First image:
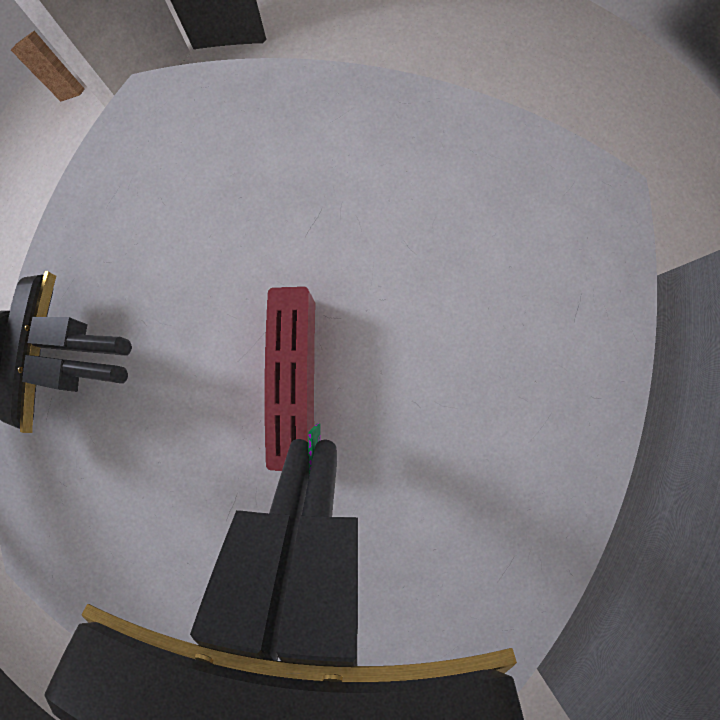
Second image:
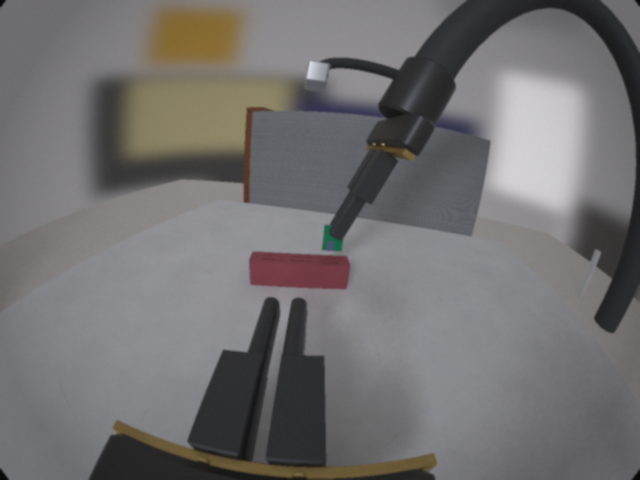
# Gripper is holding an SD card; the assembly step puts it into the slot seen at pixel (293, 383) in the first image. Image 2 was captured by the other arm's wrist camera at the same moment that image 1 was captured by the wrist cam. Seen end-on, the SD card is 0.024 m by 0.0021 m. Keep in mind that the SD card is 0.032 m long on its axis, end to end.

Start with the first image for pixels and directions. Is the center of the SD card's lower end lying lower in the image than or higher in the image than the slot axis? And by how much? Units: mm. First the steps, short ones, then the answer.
Leading end at (318,443), slot at (293,383)
Gap along the axis ≈ 2.5 mm
Pushed straight in, it lands at (319,443)
Its miss has a component of 59.6 px down in the image
Scale that way ≈ 1.7 px/mm
Offset = 59.6 / 1.7 = 35.1 mm
=> lower, 35.1 mm
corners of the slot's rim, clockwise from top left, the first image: (291,362), (295,362), (295,404), (291,404)
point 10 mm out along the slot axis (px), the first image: (289,383)
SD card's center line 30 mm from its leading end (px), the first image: (311,455)
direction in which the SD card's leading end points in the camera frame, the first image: [0.00, 0.06, 1.00]
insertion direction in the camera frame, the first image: [0.00, 0.08, 1.00]
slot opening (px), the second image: (302,256)
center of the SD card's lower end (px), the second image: (331,250)
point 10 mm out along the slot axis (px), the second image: (302,248)
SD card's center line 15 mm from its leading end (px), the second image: (333,239)
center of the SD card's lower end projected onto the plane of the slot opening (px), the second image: (331,252)

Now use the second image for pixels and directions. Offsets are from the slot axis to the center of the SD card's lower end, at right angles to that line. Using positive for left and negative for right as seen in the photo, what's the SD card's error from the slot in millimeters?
-33.6 mm

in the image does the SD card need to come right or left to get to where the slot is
left
